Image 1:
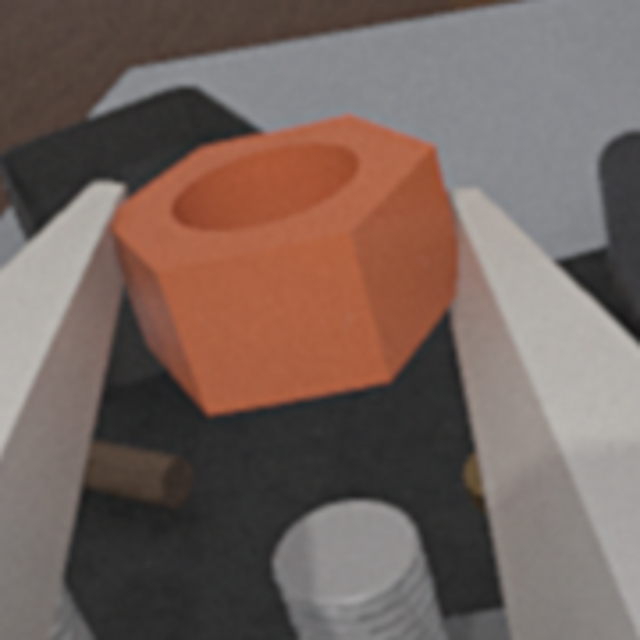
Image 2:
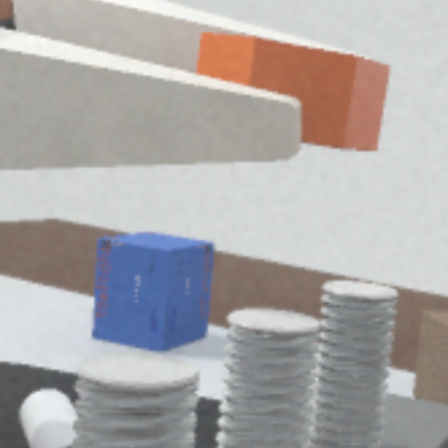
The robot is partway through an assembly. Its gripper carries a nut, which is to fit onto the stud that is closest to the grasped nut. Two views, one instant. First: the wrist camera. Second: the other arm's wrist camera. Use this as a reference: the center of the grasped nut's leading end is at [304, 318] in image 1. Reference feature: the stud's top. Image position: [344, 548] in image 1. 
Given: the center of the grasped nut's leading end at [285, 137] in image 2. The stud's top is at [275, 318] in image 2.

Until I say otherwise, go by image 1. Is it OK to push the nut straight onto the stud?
No. Swing the nut's top 3° to the near side, pivoting on its bottom. Move the nut 4.1 mm left and 0.8 mm to the far side. Then guide it straight on.
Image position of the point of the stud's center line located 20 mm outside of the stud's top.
[315, 457]
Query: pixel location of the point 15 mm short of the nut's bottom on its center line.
[275, 221]
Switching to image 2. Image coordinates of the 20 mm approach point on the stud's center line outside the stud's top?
[282, 238]
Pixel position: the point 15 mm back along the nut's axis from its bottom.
[294, 72]
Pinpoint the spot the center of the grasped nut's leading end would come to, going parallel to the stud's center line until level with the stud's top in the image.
[268, 321]
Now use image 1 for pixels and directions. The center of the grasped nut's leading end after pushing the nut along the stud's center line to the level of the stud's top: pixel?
[370, 544]
